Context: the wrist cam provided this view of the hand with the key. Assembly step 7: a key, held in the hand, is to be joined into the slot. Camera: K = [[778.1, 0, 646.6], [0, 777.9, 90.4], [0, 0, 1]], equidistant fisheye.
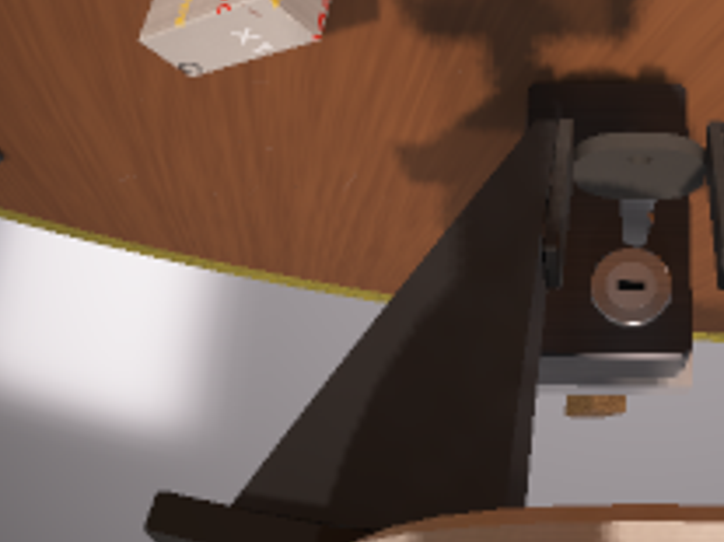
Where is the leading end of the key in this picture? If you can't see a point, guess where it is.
(637, 241)

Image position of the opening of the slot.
(631, 285)

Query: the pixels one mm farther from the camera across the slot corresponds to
3.7

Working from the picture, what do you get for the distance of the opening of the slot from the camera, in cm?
20.2 cm

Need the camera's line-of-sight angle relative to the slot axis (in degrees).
15°

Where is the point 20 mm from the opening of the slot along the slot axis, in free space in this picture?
(631, 263)

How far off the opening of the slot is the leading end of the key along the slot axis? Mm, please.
Unclear when looking along the axis: about 10 to 31 mm. A look from the side would settle it.

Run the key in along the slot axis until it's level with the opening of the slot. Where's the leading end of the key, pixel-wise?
(636, 270)

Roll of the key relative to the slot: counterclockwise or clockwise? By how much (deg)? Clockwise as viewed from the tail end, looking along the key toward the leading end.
Unclear from this view: somewhere between 4° clockwise and 28° counterclockwise. I'd look again from closer, or from another side.

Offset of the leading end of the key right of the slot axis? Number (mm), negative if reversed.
+1.3

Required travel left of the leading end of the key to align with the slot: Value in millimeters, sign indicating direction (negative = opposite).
+1.3

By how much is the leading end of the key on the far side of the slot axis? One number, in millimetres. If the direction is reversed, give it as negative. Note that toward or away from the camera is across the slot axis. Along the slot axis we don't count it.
+3.9
